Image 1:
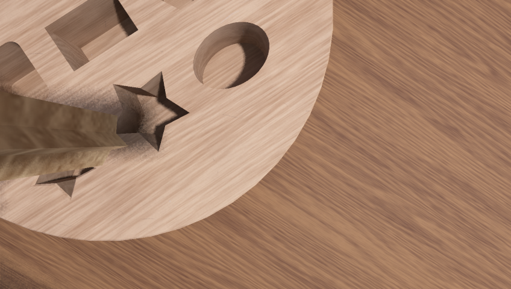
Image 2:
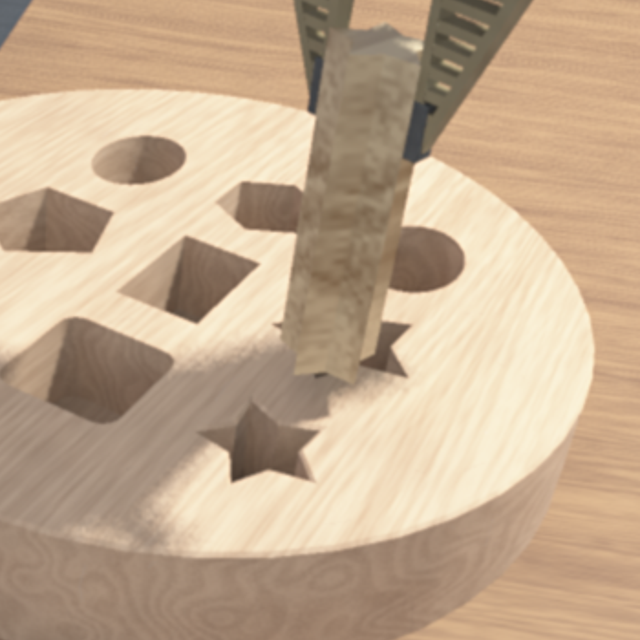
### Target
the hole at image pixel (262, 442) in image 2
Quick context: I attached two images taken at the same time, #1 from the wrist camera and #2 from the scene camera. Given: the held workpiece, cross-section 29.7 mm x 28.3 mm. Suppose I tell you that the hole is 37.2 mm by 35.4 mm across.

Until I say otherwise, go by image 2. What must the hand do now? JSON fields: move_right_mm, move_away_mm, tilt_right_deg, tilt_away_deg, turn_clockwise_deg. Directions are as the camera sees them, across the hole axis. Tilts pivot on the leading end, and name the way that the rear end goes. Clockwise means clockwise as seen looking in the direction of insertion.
{"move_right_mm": -14.2, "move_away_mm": -32.6, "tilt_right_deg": 0, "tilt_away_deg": 0, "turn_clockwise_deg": -15}
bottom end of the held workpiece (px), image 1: [101, 138]
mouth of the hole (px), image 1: [60, 166]
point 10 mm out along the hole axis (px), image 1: [47, 168]
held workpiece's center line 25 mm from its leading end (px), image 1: [70, 137]
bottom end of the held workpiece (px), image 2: [326, 355]
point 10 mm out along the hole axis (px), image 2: [266, 415]
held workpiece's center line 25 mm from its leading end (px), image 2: [339, 287]
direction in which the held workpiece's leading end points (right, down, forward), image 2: [-0.13, 0.84, 0.52]
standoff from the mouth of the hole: 11 mm
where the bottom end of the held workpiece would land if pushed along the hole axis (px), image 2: [321, 383]
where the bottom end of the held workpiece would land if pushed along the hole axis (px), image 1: [112, 138]
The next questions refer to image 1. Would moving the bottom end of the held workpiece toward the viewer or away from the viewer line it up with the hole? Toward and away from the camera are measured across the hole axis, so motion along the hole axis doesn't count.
away
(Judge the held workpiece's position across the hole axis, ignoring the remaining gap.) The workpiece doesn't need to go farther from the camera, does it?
Yes, it does.
